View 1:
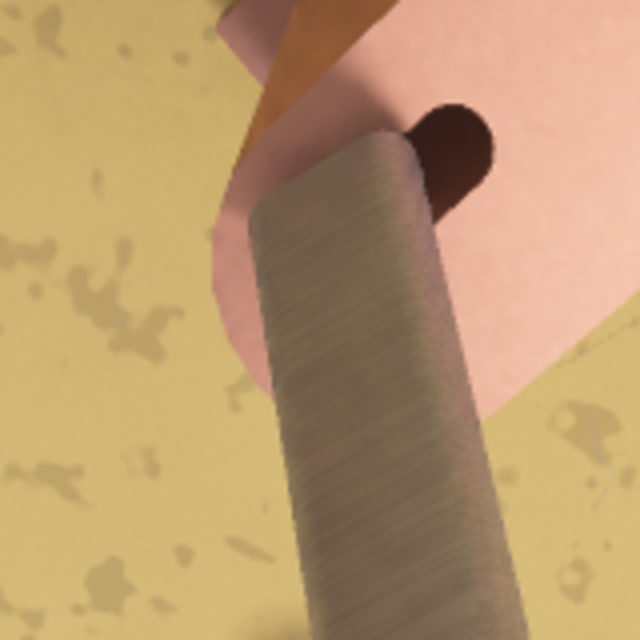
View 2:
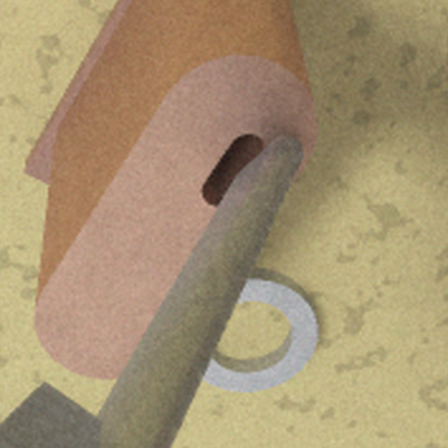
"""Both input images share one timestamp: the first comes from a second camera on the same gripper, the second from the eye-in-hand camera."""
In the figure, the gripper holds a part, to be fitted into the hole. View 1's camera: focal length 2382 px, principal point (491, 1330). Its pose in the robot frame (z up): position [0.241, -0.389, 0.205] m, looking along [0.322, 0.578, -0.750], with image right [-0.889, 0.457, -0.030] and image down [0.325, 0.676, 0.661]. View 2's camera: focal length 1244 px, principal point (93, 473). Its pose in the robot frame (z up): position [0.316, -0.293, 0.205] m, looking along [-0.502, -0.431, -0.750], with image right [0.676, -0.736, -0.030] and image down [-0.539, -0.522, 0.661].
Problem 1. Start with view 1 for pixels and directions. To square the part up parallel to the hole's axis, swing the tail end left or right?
left
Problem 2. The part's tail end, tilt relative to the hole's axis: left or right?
right
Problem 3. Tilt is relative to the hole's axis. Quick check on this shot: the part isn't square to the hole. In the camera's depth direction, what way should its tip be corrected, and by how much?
Away from the camera, 11°
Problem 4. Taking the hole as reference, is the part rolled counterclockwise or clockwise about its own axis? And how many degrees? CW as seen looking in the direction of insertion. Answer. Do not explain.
clockwise, 12°
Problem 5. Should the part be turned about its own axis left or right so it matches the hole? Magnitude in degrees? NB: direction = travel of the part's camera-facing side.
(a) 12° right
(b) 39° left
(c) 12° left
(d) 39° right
c
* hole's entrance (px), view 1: (411, 187)
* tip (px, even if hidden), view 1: (331, 192)
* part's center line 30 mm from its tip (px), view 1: (394, 516)
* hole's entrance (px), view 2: (233, 171)
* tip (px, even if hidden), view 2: (268, 168)
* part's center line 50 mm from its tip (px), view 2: (186, 326)
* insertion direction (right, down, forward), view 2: [0.03, -0.66, 0.75]
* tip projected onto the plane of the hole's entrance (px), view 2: (267, 162)
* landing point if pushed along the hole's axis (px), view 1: (334, 184)
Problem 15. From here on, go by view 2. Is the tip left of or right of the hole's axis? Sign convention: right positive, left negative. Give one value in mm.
4.5
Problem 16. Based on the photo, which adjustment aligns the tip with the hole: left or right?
left
